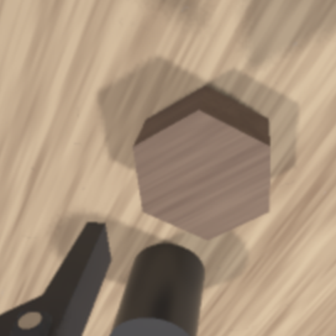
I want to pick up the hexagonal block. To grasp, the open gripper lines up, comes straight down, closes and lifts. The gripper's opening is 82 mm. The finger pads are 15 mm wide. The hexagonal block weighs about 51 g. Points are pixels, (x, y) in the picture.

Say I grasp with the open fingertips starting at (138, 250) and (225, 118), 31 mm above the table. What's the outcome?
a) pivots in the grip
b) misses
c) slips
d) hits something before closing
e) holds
b
